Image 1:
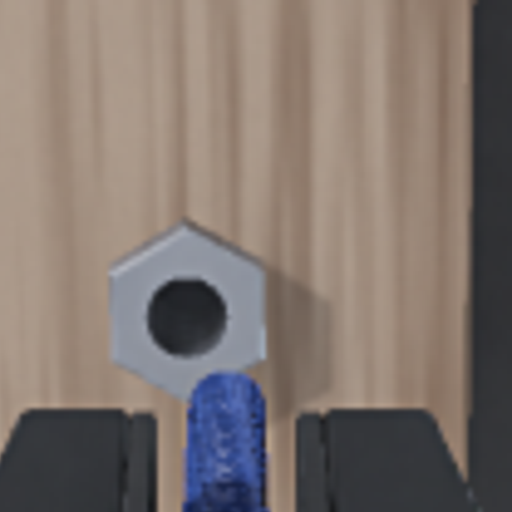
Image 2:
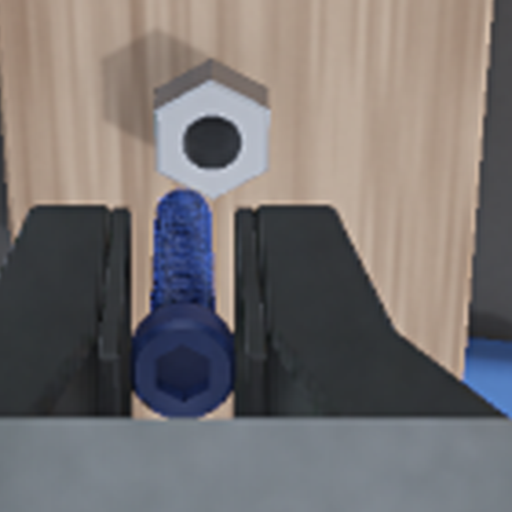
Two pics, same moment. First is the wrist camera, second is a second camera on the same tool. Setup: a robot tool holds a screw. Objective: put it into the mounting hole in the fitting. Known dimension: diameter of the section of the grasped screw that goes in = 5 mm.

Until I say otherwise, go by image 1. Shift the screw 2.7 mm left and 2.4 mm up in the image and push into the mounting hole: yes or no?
No. Tilt the screw's tail end 8 deg up in the image, pivoting on its tip. Then make that move, and guide it straight in.
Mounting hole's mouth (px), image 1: (187, 317)
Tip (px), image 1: (226, 405)
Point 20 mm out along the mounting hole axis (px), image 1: (184, 370)
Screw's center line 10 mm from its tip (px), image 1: (226, 461)
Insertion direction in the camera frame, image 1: [-0.01, -0.29, 0.96]
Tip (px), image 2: (182, 214)
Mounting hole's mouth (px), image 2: (212, 143)
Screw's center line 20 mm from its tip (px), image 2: (182, 303)
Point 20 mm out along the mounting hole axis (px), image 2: (213, 243)
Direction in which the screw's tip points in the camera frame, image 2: [0.00, -0.42, 0.91]
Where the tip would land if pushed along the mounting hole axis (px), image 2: (184, 120)
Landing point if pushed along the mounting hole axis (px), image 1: (224, 351)
